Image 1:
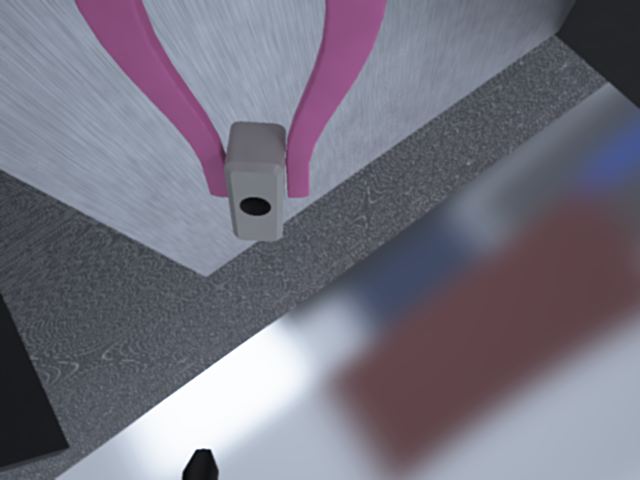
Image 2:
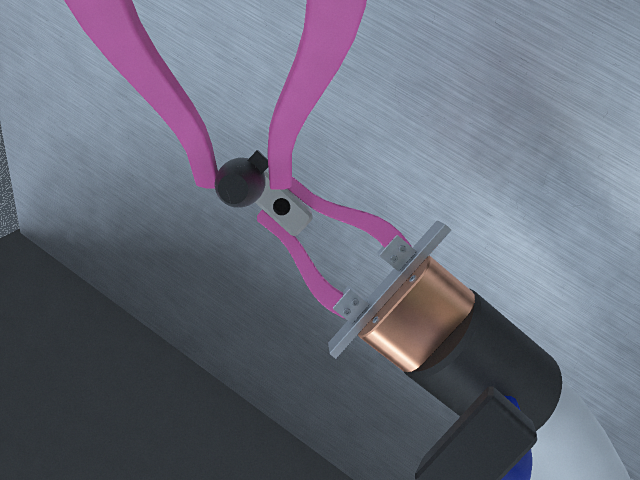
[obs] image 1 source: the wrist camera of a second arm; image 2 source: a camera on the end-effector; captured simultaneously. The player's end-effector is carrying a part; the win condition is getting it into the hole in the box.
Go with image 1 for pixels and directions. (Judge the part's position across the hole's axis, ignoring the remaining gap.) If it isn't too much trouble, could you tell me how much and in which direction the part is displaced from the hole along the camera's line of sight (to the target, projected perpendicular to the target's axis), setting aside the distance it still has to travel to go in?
25 mm away from the camera
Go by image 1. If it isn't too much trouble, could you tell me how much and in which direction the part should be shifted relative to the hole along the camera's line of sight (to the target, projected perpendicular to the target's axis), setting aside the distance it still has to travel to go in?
25 mm toward the camera
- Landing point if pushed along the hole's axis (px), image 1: (229, 243)
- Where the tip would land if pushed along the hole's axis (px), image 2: (263, 165)
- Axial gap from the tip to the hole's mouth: 69 mm
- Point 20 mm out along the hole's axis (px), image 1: (250, 260)
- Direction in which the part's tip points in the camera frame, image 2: [-0.05, -0.24, 0.97]
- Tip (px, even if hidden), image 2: (251, 173)
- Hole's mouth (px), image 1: (255, 206)
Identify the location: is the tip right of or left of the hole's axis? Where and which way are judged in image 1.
Left
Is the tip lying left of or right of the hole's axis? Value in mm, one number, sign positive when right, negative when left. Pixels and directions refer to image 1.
-7
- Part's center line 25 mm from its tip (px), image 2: (243, 179)
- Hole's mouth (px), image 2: (281, 206)
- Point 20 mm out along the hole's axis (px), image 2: (280, 212)
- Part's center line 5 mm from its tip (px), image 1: (201, 469)
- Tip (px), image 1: (203, 449)
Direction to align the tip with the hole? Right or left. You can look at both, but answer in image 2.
Right
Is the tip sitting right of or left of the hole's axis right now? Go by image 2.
Left
